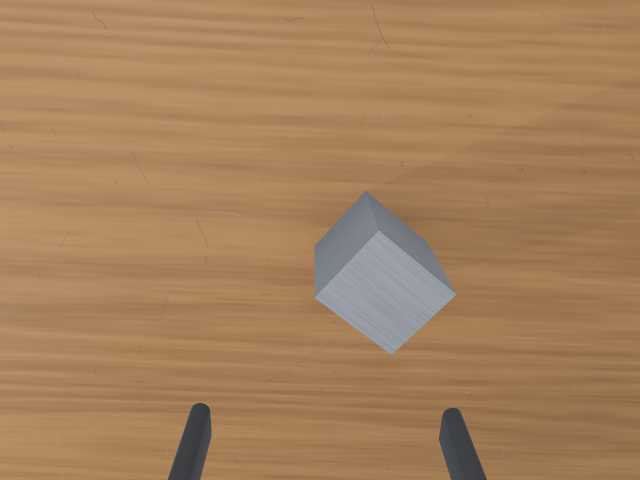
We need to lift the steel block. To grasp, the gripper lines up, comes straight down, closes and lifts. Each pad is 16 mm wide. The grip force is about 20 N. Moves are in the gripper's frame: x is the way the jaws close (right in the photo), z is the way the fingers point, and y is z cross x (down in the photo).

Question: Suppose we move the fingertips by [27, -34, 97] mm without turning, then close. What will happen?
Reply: It slips out as the fingers close.

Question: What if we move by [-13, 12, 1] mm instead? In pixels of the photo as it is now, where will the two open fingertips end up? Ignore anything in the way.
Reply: [174, 445] and [396, 448]

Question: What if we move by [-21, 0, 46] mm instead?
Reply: [183, 337] and [363, 341]

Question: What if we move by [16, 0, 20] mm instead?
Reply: [265, 380] and [469, 384]

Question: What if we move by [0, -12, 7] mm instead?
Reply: [214, 373] and [439, 378]

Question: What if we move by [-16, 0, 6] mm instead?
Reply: [167, 406] and [389, 410]

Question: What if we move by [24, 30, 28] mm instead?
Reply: [288, 429] and [472, 433]

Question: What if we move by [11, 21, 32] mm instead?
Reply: [257, 404] and [441, 408]

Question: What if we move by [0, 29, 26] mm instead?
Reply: [228, 429] and [415, 433]
